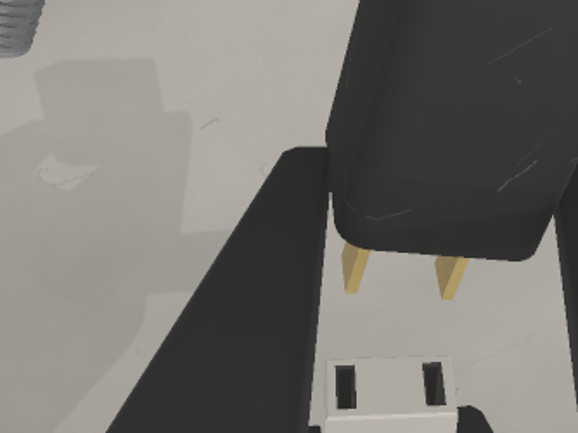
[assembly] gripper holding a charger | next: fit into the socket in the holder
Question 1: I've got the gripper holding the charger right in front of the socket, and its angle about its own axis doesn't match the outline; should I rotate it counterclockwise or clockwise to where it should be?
Rotate it 3° clockwise.
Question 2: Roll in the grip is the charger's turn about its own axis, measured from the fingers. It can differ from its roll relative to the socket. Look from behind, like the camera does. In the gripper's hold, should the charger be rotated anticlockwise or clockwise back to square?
It should be rotated clockwise by 8 degrees.
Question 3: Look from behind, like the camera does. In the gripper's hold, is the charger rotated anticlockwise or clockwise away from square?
It's rotated anticlockwise by 8 degrees.
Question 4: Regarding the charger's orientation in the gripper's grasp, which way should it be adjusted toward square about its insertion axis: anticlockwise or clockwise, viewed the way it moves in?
Clockwise
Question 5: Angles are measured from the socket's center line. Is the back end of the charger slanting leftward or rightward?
It slants rightward.
